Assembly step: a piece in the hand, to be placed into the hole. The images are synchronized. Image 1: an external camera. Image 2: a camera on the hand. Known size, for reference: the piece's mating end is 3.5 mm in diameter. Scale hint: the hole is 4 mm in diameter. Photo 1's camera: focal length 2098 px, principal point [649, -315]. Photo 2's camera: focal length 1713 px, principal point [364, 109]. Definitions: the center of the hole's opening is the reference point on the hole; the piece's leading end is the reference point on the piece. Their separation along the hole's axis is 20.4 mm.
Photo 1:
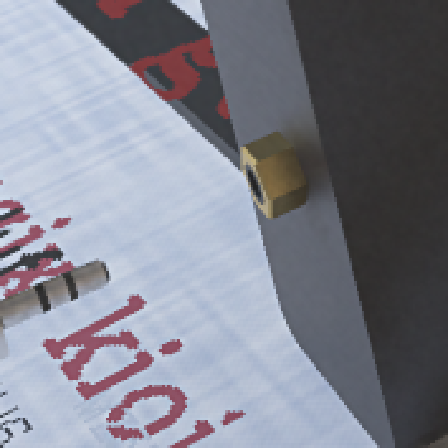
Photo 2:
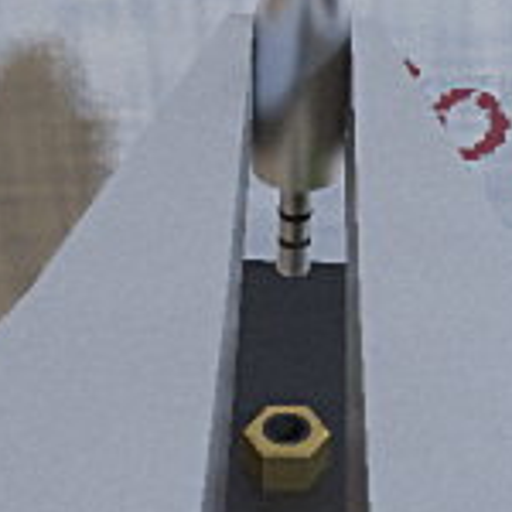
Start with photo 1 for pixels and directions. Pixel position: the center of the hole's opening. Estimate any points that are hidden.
[254, 184]

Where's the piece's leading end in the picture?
[106, 270]

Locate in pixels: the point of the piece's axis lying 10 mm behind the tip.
[27, 304]

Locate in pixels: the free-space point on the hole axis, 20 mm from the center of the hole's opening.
[104, 251]

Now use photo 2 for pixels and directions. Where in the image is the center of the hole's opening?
[286, 428]

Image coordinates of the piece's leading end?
[292, 270]

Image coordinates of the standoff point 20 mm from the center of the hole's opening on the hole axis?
[291, 288]

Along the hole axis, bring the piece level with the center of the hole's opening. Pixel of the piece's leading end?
[287, 413]

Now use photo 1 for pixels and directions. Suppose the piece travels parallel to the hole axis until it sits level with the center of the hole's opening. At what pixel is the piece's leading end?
[258, 201]

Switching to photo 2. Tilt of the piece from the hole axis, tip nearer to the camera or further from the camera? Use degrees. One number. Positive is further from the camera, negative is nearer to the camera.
1

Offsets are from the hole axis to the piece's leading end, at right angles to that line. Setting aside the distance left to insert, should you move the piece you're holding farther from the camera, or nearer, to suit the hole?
Nearer

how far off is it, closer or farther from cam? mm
farther, 2.7 mm

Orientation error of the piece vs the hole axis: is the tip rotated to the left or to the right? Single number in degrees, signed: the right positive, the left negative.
0
